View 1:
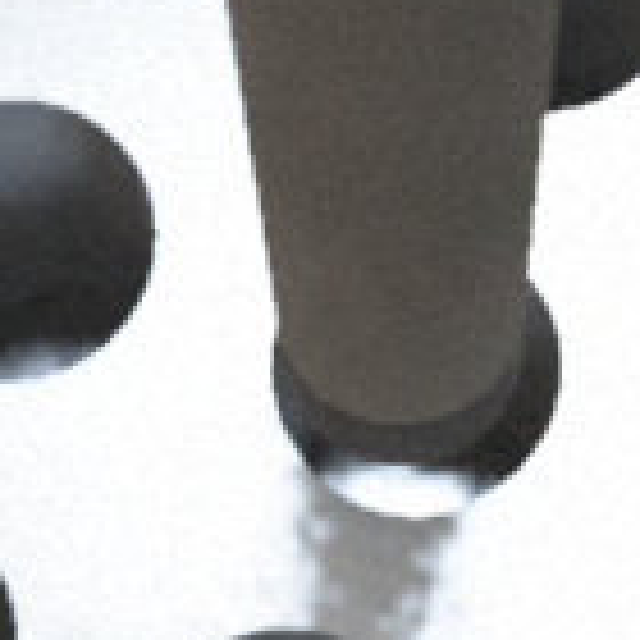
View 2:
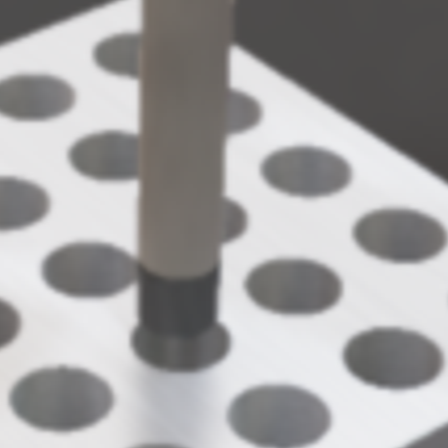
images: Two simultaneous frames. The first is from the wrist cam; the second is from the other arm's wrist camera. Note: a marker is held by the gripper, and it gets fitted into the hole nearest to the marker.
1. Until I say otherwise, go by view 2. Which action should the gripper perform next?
It's lined up and straight, so guide it straight in.
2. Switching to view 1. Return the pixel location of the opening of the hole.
[416, 365]
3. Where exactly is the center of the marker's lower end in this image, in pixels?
[401, 350]
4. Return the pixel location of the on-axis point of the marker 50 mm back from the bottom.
[393, 41]
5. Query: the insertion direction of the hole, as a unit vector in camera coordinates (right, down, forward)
[0.01, 0.33, 0.95]
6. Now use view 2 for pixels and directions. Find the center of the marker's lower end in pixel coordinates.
[177, 318]
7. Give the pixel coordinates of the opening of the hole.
[181, 340]
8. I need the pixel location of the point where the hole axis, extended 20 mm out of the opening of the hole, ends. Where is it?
[185, 216]
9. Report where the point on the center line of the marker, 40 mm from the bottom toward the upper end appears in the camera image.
[185, 53]
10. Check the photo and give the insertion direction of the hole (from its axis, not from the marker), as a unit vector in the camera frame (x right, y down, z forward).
[-0.03, 0.72, 0.70]
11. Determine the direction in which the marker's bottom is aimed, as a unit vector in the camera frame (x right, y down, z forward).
[-0.03, 0.72, 0.70]
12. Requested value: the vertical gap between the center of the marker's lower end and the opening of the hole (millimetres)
3.4 mm
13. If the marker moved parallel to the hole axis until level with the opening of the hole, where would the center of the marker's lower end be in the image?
[176, 338]
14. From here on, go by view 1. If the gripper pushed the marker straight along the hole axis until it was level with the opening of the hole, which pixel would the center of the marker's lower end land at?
[401, 365]
